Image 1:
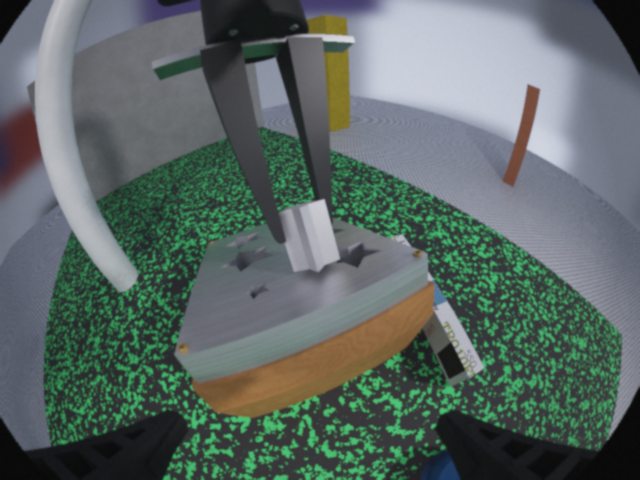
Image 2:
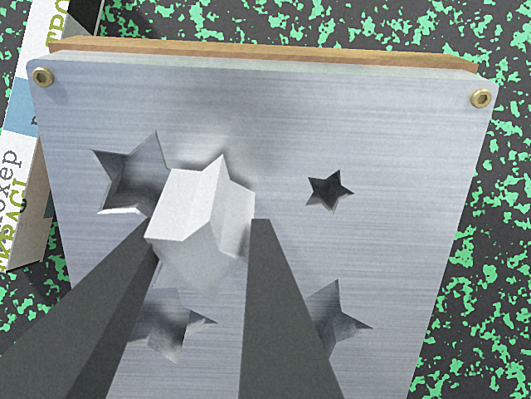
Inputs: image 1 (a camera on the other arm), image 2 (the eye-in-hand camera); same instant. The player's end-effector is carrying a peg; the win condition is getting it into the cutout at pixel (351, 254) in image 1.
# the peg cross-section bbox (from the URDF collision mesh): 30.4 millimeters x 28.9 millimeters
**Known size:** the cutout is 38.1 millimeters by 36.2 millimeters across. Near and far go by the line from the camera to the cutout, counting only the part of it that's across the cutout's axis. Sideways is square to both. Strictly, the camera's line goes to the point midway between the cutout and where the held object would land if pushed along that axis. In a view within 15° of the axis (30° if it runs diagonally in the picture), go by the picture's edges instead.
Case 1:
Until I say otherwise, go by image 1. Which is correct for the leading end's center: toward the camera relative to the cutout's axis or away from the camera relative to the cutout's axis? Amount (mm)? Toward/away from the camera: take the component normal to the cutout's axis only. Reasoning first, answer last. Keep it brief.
Image 1: leading end at (316, 263), cutout at (351, 254)
Image 2: leading end at (210, 192), cutout at (141, 184)
Let g be the gap along the axis, d the offset away from image 1's camera, and s the offset to the right in image 1
s ≈ -24.2 mm
In image 1 it looks -1.5 mm out along the axis: 0.91 g + 0.42 d + 0.04 s = -1.5
In image 2 it looks -10.2 mm out along the axis: 0.5 g + 0.85 d + 0.19 s = -10.2
Solving: g = 3.4 mm, d = -8.6 mm
Answer: toward, 8.6 mm
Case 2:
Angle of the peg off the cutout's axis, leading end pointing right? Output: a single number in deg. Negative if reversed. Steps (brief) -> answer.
Leading end at (316, 263)
30 mm back along its center line: (303, 219)
If it were straight, that would be at (305, 220)
The difference has a component of 1.6 px left
At about 1.6 px/mm, that's 1.6 / 1.6 = 1.0 mm
Its back end leans asin(1.0 / 30) = 2° that way, so its leading end points right
Answer: 2
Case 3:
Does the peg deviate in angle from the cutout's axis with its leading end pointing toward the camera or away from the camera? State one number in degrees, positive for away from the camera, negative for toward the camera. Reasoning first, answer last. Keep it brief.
If it were straight, the peg would be seen about 65° from end-on
It's seen about 70° from end-on
Its back end leans 70 - 65 = 5° away from the camera, so its leading end points toward the camera
Answer: -5
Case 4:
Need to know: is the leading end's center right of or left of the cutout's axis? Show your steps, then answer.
Leading end at (316, 263), cutout at (351, 254)
Gap along the axis ≈ 3.2 mm
Pushed straight in, it lands at (317, 267)
Its miss has a component of 35.6 px left
Scale that way ≈ 1.47 px/mm
Offset = 35.6 / 1.47 = 24.2 mm
Answer: left
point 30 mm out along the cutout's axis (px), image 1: (342, 212)
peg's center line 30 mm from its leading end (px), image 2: (199, 244)
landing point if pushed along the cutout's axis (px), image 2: (211, 188)
